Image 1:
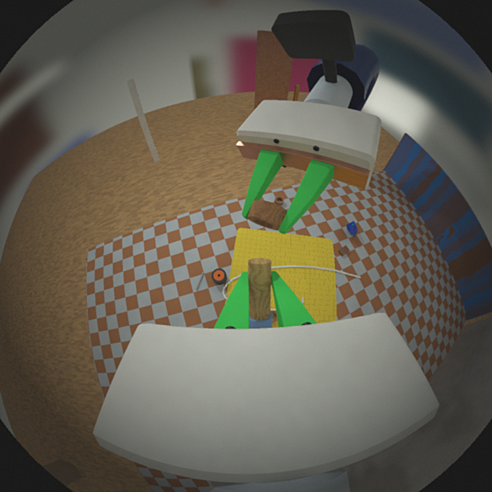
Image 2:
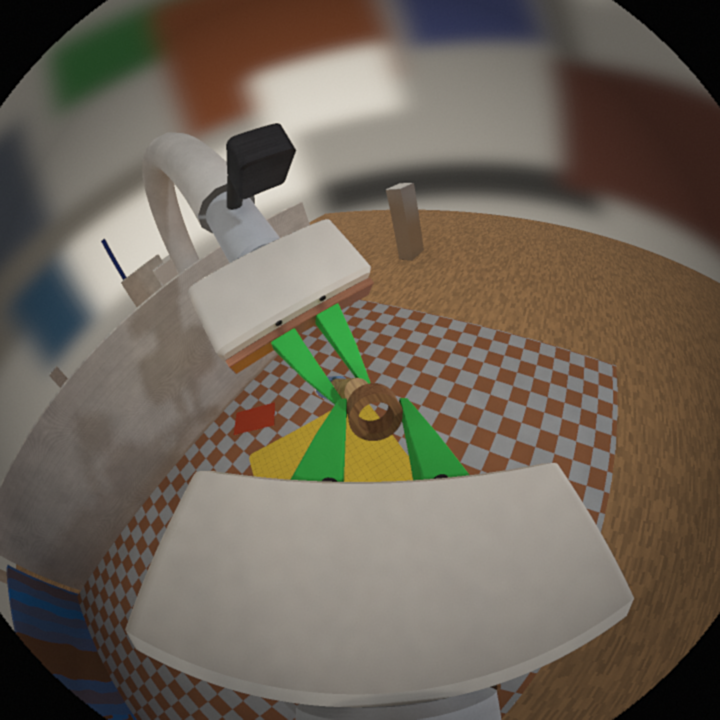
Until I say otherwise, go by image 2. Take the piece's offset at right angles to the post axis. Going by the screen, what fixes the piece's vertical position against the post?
Bring it higher
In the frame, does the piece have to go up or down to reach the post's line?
It has to go up in the frame.
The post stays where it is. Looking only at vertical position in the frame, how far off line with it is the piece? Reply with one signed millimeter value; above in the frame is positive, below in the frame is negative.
-6.5 mm
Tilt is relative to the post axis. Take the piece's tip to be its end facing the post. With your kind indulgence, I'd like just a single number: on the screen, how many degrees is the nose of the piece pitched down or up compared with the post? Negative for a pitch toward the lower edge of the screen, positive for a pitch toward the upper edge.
+24.0°
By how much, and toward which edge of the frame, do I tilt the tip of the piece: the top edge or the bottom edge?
24.0° toward the bottom edge
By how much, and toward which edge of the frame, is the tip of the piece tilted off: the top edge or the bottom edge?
24.0° toward the top edge
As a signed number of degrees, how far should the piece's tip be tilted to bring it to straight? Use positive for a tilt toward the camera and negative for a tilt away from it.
+6.3°
